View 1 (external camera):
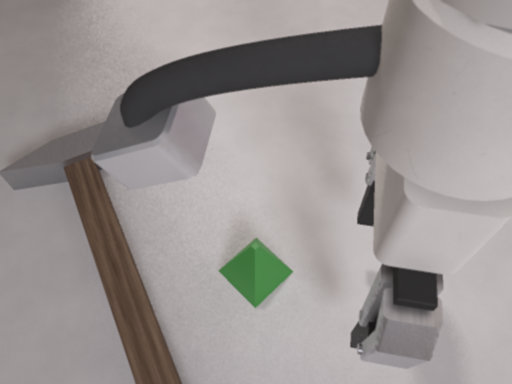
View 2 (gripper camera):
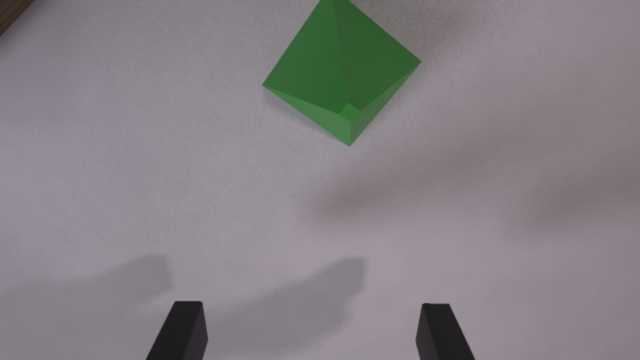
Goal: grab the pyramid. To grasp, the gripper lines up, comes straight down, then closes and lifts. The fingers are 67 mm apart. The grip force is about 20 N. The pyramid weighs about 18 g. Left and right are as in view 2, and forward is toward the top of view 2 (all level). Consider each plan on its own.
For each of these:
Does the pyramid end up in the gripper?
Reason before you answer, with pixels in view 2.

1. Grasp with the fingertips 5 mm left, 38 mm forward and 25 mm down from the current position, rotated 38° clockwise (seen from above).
Open fingertips: (206, 117) and (372, 231)
Their height above the table: 15 mm
Way in: clear.
Between the pads: nothing. They close 12 mm to the side of it.
Answer: No

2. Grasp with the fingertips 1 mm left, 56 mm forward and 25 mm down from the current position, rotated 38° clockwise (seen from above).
Open fingertips: (212, 54) and (387, 185)
Their height above the table: 15 mm
Way in: clear.
The fingers overlap it by 11 mm from their tips.
Width at the pads: 23 mm
Once gripped, the pads press on it about 25° from head-on.
Weight: about 18 g
Center of mass: (342, 82), 10 mm horizontally from the middle of where it's gripped
The pads can hold that.
Answer: Yes
